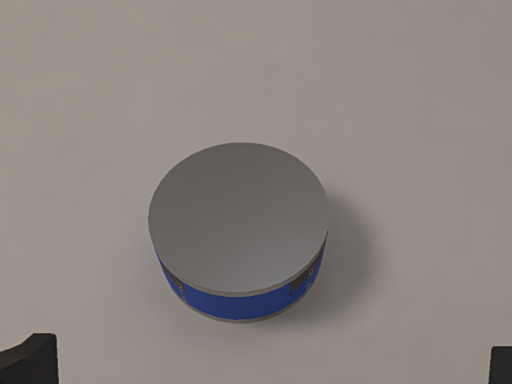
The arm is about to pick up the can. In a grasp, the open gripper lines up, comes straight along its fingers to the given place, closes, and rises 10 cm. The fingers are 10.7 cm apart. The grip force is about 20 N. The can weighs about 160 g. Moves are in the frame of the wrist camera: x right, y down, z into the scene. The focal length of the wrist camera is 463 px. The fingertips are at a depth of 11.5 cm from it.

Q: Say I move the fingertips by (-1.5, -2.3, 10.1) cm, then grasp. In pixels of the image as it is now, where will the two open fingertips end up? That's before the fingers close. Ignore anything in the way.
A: (118, 234) and (346, 239)

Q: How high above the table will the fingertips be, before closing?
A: 2.8 cm

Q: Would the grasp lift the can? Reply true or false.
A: true

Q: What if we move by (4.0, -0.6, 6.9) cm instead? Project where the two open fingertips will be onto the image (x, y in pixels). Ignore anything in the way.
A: (230, 284) and (500, 290)
